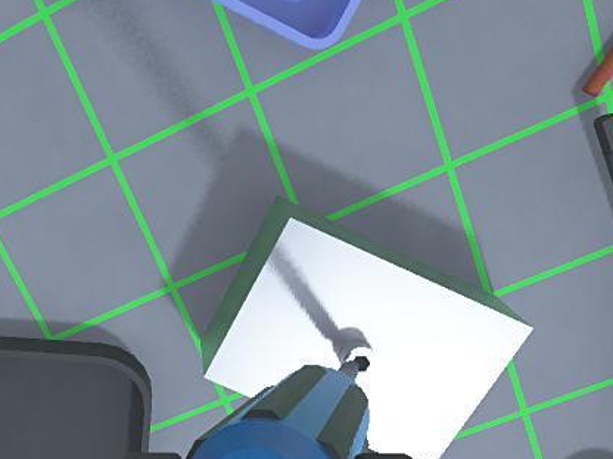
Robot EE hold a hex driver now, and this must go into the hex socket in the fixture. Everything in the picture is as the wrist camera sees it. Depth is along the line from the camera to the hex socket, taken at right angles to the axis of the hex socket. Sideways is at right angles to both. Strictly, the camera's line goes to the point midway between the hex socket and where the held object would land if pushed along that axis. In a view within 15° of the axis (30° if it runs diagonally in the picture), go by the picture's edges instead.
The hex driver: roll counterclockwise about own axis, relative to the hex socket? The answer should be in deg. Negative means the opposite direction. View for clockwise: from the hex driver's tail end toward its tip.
23
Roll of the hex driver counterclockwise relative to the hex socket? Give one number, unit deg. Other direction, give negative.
23
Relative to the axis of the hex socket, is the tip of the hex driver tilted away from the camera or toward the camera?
away
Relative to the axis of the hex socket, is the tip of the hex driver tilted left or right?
right
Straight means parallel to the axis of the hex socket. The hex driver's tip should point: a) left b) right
a
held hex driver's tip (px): [350, 368]
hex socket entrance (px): [360, 364]
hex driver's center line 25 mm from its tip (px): [343, 379]
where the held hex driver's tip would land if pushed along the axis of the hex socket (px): [348, 363]
